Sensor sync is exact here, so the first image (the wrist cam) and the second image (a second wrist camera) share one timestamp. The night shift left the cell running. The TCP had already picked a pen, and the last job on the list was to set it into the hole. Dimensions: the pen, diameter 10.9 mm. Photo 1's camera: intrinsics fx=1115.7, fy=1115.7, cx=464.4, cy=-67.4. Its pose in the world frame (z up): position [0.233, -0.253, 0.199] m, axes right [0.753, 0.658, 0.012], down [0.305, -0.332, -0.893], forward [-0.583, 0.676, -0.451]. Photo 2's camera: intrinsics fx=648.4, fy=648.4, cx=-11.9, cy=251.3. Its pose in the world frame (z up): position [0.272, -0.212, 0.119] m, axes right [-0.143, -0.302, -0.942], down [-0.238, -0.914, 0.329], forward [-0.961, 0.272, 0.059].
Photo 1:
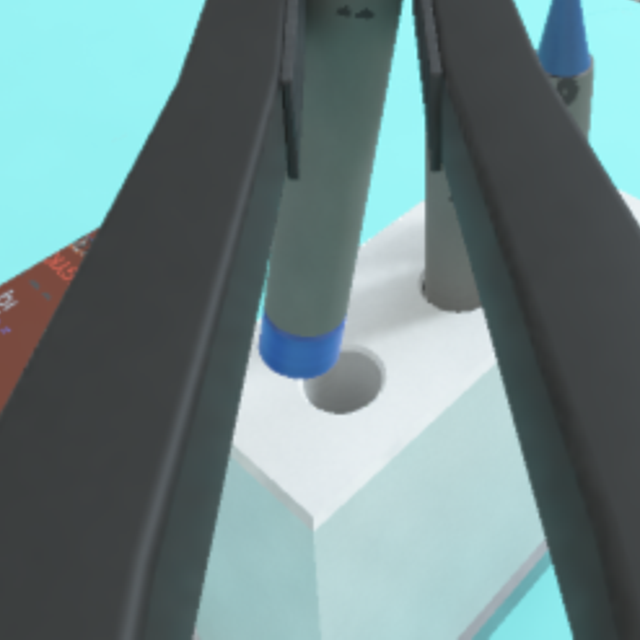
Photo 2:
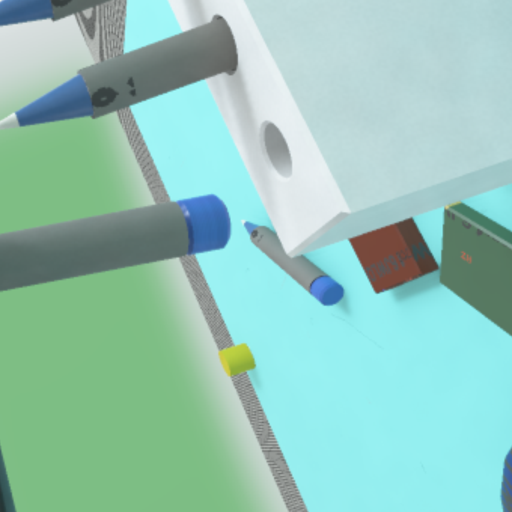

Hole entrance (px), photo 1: (342, 378)
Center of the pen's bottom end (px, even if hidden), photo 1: (298, 351)
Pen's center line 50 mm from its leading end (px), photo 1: (349, 34)
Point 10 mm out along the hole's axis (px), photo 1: (340, 328)
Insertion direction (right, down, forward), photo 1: [-0.01, 0.89, 0.45]
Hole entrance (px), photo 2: (275, 151)
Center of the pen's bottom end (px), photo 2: (221, 220)
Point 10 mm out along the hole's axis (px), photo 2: (227, 168)
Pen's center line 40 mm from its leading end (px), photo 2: (17, 259)
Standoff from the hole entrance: 0.016 m
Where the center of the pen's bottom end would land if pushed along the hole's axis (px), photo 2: (303, 192)
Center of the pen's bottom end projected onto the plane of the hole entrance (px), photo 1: (304, 436)

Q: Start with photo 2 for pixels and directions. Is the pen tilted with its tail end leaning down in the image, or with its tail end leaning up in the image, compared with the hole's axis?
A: Up

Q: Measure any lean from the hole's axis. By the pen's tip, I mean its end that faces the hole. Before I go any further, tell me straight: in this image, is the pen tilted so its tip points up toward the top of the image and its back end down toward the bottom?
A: No

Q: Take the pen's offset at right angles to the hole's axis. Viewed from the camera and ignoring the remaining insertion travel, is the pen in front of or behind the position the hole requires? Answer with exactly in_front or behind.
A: in_front

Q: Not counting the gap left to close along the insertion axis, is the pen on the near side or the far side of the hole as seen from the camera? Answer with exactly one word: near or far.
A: near

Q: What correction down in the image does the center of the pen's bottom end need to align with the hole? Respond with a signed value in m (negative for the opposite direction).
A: -0.009

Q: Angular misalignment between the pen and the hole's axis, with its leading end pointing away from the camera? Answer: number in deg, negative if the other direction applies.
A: 5

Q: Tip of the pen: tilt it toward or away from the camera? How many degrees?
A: Toward, 5°
